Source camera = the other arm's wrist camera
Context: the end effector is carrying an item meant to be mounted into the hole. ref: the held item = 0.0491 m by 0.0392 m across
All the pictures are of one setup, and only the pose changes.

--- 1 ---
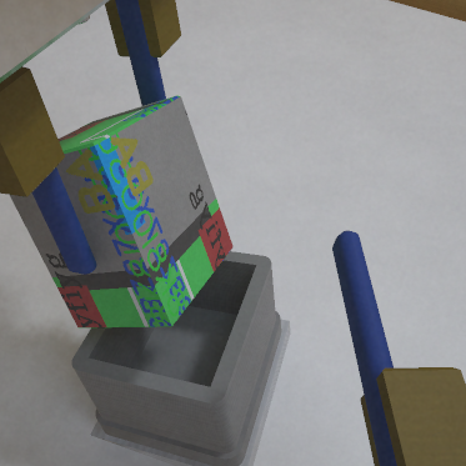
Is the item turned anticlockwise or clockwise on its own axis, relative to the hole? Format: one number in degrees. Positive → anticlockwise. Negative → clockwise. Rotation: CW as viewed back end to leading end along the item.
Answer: -2
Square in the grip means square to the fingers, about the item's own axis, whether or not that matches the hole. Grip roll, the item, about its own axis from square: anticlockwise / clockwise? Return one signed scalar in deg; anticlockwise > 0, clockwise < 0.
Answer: 2
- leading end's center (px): [160, 287]
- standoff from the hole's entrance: 13.9 mm

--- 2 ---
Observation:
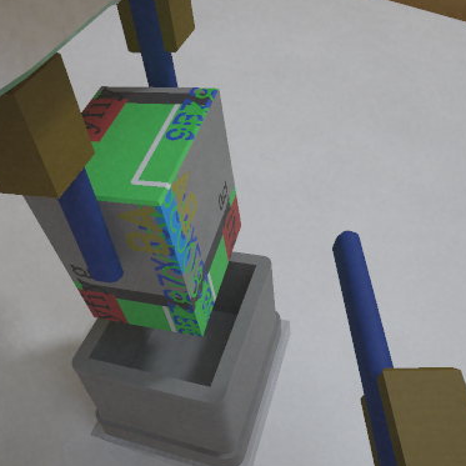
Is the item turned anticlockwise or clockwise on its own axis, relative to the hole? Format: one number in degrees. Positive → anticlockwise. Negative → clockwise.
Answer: 2
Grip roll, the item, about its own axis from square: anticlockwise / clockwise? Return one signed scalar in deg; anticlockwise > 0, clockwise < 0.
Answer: 0
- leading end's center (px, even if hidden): [171, 270]
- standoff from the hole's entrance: 17.4 mm
